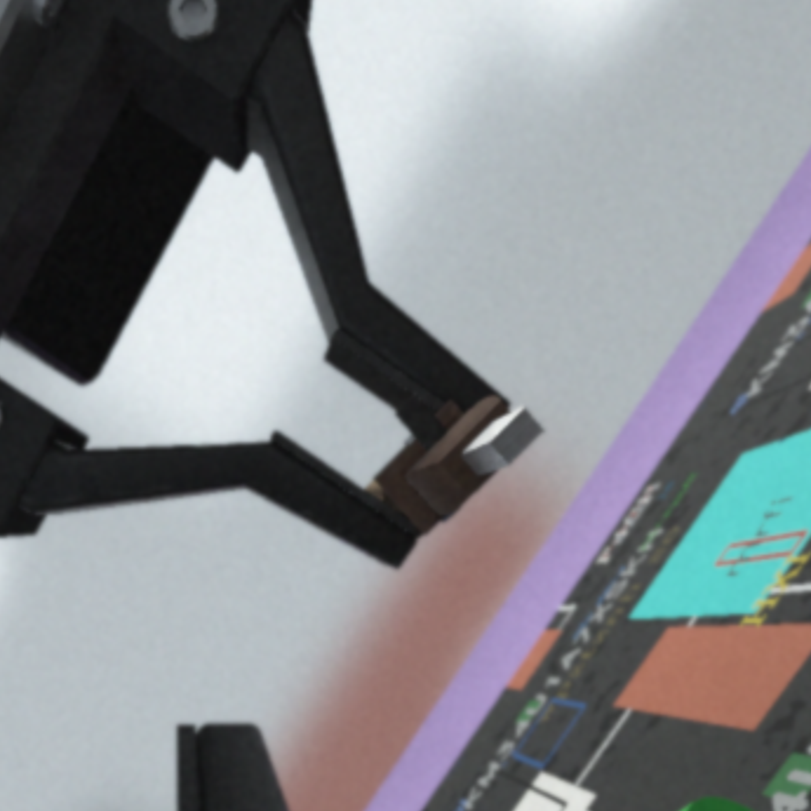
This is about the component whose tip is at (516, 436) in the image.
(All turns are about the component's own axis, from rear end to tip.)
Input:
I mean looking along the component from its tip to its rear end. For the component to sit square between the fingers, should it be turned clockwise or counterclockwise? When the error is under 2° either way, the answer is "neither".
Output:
Counterclockwise
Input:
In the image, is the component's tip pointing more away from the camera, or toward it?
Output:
Toward
